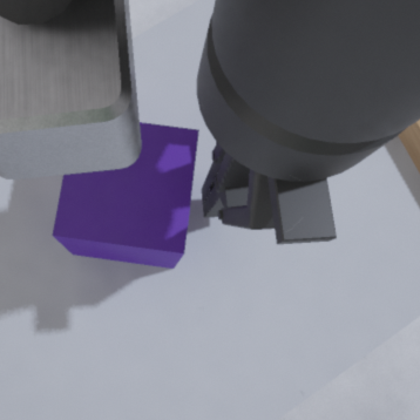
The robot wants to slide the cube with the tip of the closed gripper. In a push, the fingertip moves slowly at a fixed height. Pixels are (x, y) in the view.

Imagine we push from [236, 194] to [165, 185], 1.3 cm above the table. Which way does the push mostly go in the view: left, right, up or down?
left

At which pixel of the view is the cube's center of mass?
[129, 199]

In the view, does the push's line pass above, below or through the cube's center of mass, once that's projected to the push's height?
Above it

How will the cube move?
It slides, and turns counterclockwise by about 15° (seen from above).
